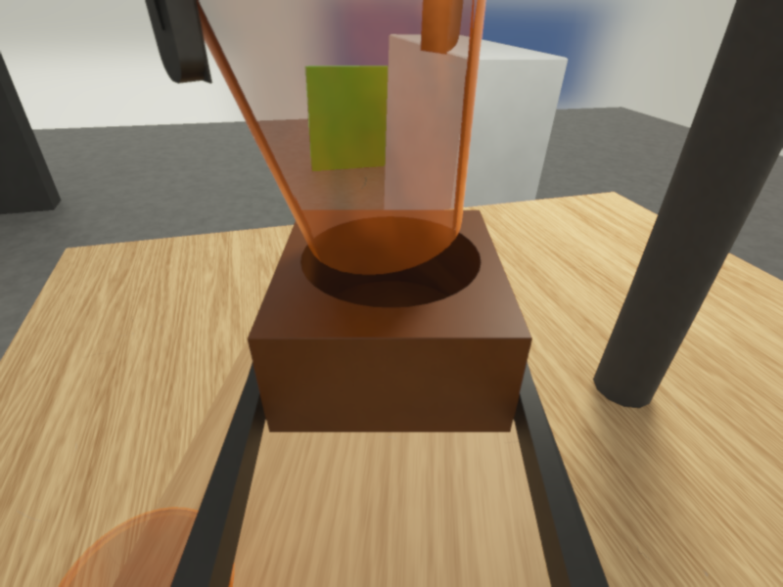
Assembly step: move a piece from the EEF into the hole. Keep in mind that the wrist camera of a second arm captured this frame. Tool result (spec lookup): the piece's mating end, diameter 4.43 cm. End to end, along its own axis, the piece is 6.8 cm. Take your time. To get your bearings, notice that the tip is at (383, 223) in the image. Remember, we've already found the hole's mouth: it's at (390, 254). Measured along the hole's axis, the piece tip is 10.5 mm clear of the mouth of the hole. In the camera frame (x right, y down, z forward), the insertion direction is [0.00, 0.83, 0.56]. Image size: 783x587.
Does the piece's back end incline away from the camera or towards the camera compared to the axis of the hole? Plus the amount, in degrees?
Towards, 8°
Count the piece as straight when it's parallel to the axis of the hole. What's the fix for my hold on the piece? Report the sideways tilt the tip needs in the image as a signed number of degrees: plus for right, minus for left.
-8°
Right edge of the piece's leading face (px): (461, 213)
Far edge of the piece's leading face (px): (382, 184)
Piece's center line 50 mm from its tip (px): (347, 27)
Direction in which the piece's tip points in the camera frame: [0.14, 0.73, 0.67]
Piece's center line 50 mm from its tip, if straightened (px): (382, 20)
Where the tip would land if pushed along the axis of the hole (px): (384, 255)
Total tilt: 12°
